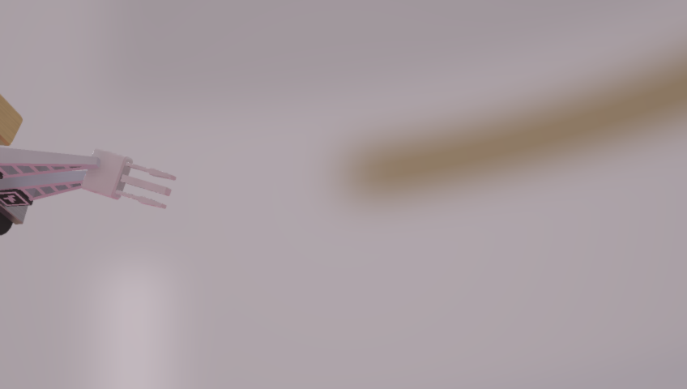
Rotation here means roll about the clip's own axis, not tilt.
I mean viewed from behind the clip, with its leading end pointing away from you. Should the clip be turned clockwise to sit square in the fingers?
No
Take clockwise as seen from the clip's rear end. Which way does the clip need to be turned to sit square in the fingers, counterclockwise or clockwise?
Counterclockwise
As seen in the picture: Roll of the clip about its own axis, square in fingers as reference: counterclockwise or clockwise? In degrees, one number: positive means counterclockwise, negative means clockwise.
18
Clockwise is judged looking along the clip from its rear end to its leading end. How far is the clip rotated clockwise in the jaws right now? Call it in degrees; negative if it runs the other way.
18
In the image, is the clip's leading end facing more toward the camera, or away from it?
Toward
